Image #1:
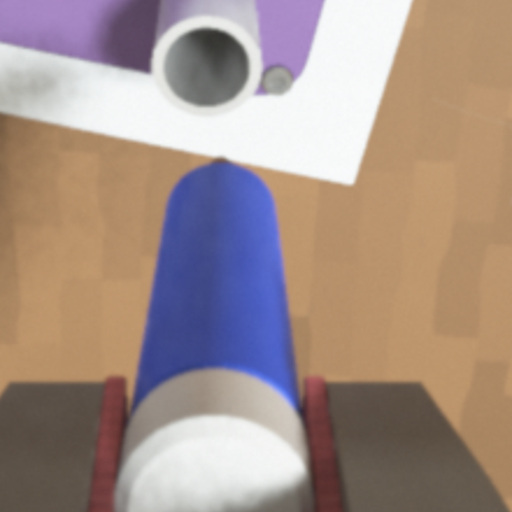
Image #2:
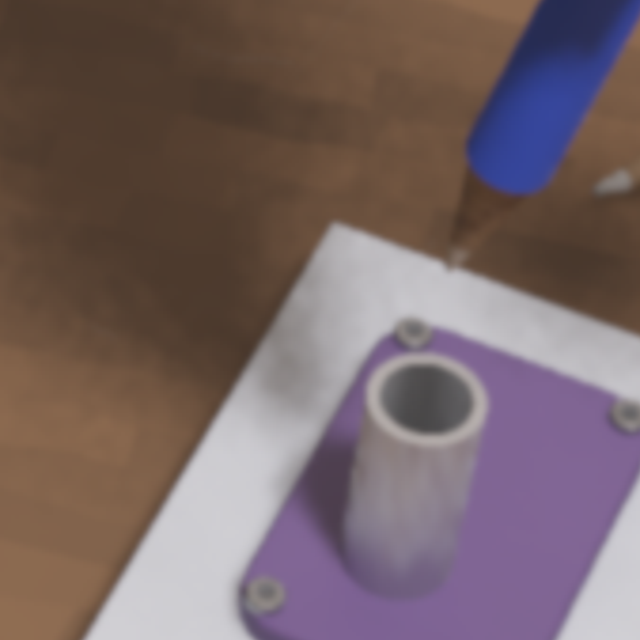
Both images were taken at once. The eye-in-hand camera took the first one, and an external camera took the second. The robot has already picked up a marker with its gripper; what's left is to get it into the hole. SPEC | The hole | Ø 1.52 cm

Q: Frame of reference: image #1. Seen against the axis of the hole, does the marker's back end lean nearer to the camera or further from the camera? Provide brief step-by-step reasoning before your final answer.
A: If it were straight, the marker would be seen about 28° from end-on
It's seen about 15° from end-on
Its back end leans 28 - 15 = 13° nearer to the camera, so its leading end points further from the camera
=> nearer
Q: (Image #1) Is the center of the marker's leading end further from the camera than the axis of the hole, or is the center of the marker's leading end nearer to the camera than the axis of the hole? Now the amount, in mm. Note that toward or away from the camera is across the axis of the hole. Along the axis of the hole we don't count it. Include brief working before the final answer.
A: Image #1: leading end at (222, 158), hole at (206, 67)
Image #2: leading end at (448, 269), hole at (426, 399)
Let g be the gap along the axis, d the offset away from image #1's camera, and s the offset to the right in image #1
s ≈ 2.5 mm
In image #1 it looks 13.2 mm out along the axis: 0.39 g + 0.92 d - 0.02 s = 13.2
In image #2 it looks 19.9 mm out along the axis: 0.66 g + 0.01 d - 0.75 s = 19.9
Solving: g = 33.0 mm, d = 0.4 mm
=> further, 0.4 mm
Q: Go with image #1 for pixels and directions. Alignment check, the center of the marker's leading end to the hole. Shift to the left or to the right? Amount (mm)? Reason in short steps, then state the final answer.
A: Leading end at (222, 158), hole at (206, 67)
Gap along the axis ≈ 33.0 mm
Pushed straight in, it lands at (221, 70)
Its miss has a component of 14.3 px to the right
Scale that way ≈ 5.78 px/mm
Offset = 14.3 / 5.78 = 2.5 mm
=> left, 2.5 mm
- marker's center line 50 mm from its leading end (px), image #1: (219, 288)
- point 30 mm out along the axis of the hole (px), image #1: (205, 146)
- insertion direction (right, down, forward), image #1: [0.00, -0.41, 0.91]
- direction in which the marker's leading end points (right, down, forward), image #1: [0.01, -0.20, 0.98]
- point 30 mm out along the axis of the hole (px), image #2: (451, 271)
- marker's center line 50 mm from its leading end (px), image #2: (567, 49)
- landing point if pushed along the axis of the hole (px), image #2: (421, 410)
